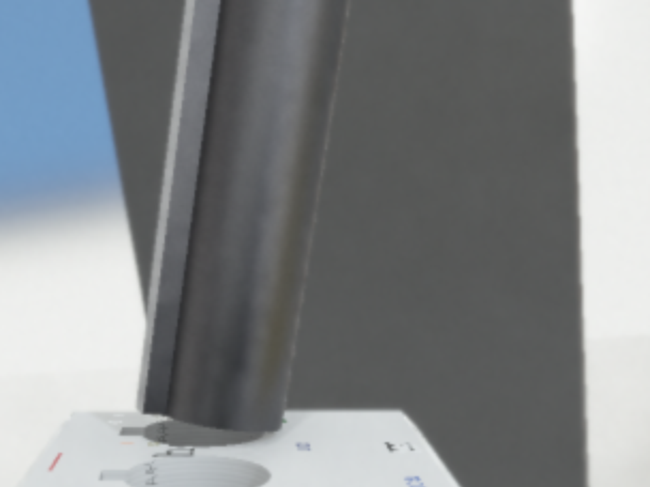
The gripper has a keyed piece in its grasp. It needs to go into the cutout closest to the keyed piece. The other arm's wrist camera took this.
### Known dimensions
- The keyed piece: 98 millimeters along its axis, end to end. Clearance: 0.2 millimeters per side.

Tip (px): [219, 418]
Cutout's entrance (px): [203, 431]
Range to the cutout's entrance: 11.9 cm
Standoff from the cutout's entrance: 2.0 mm
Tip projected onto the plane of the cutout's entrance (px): [219, 435]
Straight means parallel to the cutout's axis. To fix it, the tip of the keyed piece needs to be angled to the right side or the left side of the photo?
It needs to be angled to the right side.
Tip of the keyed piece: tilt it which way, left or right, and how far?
9° to the right
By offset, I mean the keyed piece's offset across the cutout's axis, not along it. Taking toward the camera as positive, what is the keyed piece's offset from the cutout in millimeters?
2.2 mm
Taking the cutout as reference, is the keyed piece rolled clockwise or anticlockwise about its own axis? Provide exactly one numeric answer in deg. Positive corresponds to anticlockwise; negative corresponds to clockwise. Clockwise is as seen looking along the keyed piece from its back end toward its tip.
18
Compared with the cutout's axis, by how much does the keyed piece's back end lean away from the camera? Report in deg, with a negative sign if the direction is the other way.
4
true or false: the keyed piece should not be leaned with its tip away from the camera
false
